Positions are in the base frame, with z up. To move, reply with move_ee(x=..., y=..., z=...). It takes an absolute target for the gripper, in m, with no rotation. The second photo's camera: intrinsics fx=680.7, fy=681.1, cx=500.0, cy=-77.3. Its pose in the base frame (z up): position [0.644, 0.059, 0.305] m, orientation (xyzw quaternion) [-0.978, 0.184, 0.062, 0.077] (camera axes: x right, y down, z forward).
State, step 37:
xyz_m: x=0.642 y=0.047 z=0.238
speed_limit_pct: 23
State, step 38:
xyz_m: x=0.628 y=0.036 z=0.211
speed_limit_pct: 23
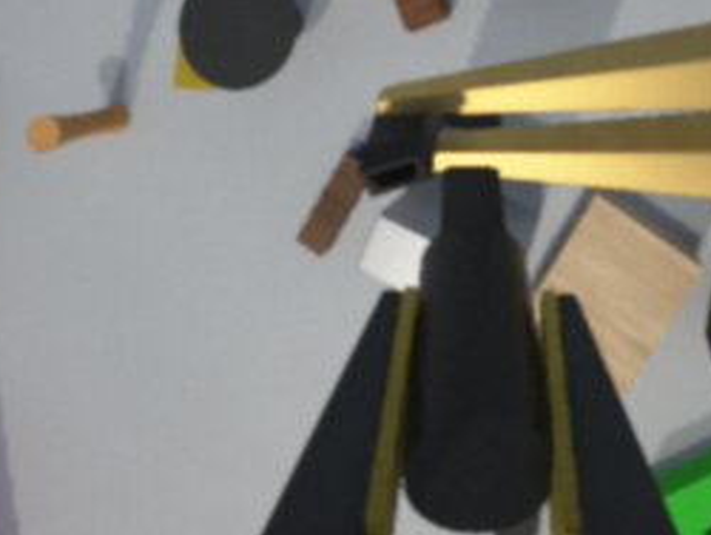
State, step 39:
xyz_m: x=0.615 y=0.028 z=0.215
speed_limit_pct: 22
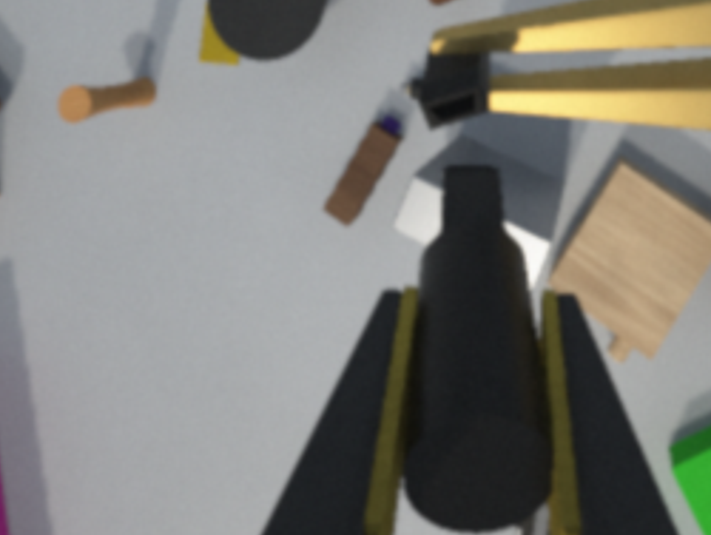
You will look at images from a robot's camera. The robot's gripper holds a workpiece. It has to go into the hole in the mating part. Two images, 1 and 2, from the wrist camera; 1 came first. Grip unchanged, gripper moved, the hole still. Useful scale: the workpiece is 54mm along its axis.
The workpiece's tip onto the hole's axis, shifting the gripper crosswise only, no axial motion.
move_ee(x=0.614, y=0.034, z=0.218)
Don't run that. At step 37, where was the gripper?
x=0.642 y=0.047 z=0.238
